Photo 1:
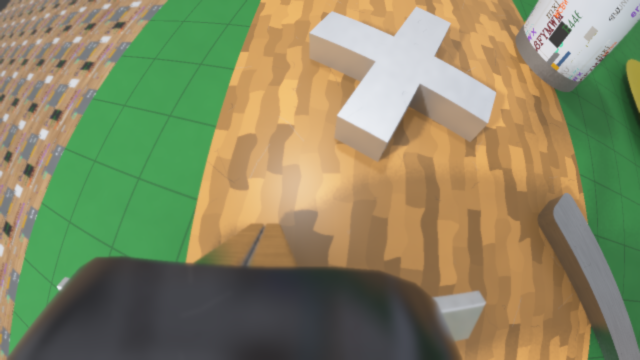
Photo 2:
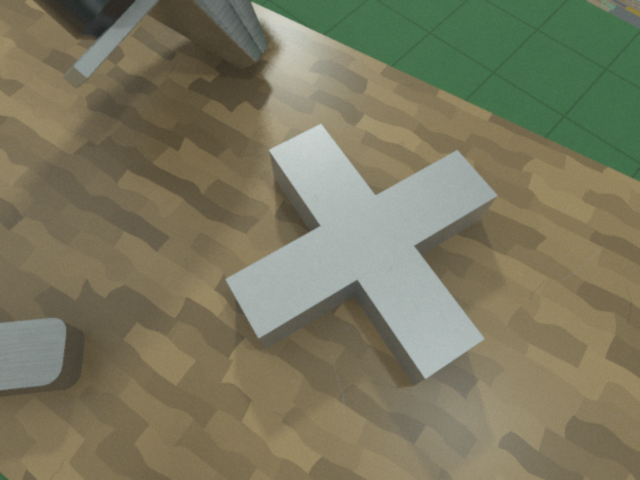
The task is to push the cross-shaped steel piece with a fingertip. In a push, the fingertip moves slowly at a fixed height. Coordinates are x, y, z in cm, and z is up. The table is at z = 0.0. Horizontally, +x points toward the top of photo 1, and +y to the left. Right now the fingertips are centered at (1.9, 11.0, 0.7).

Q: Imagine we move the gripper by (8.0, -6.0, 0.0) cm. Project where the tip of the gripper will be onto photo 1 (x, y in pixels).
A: (392, 80)

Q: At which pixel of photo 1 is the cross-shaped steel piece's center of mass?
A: (401, 70)

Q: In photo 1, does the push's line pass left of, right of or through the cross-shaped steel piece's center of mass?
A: Through it

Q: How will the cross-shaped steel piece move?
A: It slides along with almost no turn.
